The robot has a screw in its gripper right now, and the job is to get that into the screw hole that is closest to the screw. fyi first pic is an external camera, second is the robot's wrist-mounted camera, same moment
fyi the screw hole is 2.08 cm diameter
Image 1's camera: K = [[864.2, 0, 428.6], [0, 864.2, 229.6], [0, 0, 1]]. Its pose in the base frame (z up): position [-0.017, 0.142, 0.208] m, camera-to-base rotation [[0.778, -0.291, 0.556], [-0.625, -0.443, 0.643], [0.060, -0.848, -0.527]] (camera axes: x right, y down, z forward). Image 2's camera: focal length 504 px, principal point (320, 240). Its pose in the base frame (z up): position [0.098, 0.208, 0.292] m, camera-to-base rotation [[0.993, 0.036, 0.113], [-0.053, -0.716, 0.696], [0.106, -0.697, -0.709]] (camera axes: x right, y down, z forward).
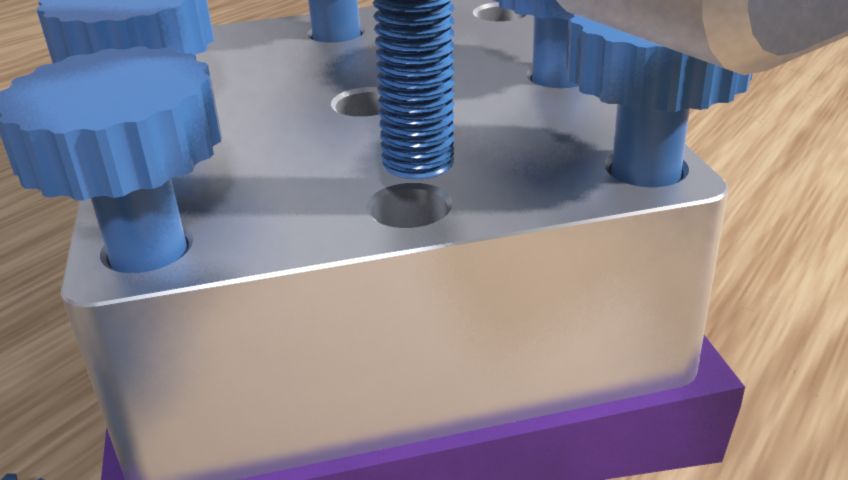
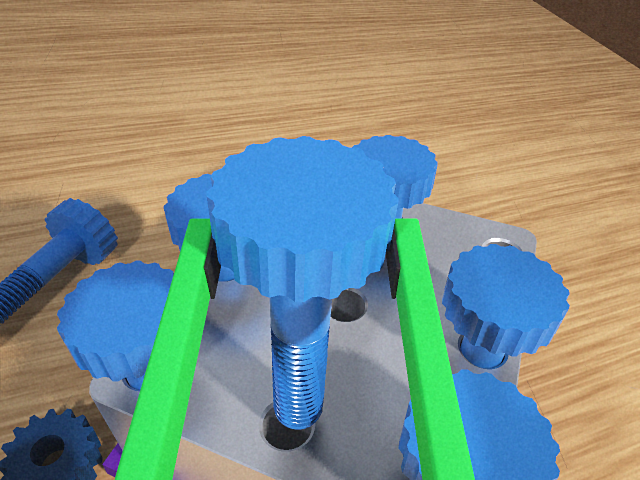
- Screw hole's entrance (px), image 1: (409, 204)
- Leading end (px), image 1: (417, 163)
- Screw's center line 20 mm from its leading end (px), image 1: (416, 94)
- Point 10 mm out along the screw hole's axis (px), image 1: (407, 172)
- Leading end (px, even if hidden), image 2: (298, 407)
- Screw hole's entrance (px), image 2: (287, 423)
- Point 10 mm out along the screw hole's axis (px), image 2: (286, 411)
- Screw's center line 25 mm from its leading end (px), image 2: (299, 373)
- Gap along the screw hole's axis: 0.010 m
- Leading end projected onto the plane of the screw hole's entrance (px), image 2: (298, 419)
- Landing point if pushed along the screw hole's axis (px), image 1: (419, 196)
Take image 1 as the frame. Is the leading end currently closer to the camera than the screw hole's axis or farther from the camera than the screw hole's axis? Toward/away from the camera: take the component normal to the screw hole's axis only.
Farther
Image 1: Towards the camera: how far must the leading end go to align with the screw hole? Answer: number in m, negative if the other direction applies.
+0.004
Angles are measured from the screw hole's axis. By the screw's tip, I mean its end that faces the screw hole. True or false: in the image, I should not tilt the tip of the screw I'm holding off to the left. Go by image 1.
True
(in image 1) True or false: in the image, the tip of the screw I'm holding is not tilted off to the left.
False
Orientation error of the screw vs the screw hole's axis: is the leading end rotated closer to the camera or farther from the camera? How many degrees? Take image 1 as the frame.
1° closer
